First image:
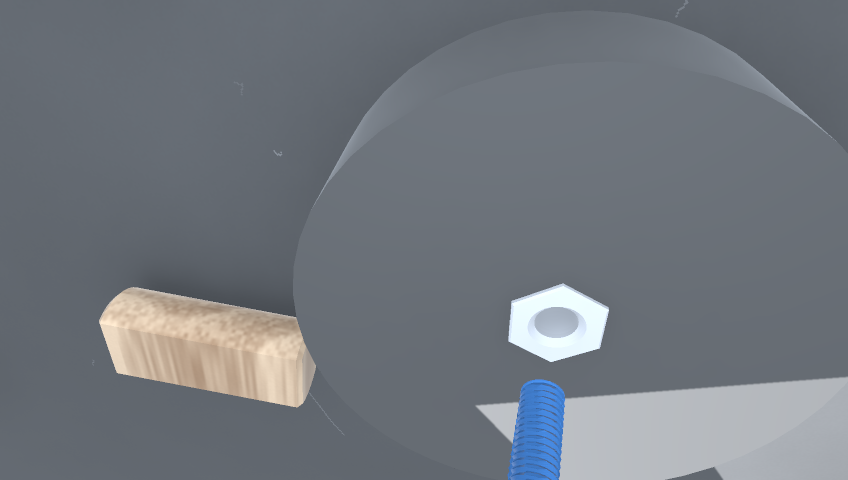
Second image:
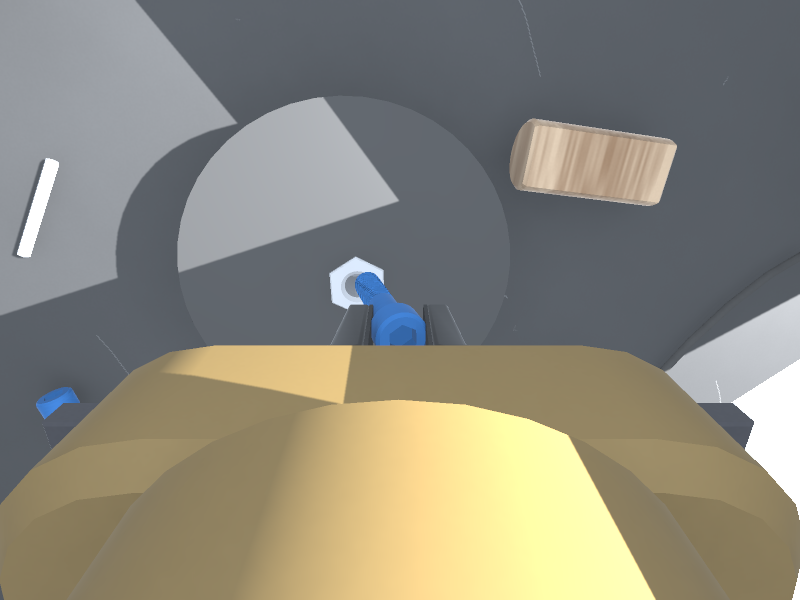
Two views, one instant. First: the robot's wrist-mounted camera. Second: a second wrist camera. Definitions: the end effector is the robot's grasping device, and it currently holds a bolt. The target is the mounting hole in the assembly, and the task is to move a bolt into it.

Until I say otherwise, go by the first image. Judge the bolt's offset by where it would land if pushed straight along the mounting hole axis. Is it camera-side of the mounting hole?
No.
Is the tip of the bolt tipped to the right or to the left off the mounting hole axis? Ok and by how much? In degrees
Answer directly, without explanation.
8° right
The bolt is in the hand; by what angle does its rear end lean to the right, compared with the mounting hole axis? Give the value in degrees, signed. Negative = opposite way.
-8
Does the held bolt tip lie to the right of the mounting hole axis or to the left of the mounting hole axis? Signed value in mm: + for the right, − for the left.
-3.4
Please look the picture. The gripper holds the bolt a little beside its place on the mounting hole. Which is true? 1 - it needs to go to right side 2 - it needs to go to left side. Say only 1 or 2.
1
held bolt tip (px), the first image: (542, 392)
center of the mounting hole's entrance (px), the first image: (556, 327)
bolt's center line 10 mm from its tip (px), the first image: (537, 441)
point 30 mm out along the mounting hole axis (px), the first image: (571, 476)
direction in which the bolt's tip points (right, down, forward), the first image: [0.26, -0.58, 0.77]
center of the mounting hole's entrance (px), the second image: (357, 286)
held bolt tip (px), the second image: (367, 283)
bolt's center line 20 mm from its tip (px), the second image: (381, 306)
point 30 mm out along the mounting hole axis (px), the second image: (362, 323)
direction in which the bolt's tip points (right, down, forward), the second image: [-0.26, -0.34, 0.91]
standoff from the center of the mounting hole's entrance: 11.6 mm
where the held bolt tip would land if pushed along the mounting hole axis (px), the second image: (364, 272)
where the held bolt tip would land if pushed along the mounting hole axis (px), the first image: (539, 344)
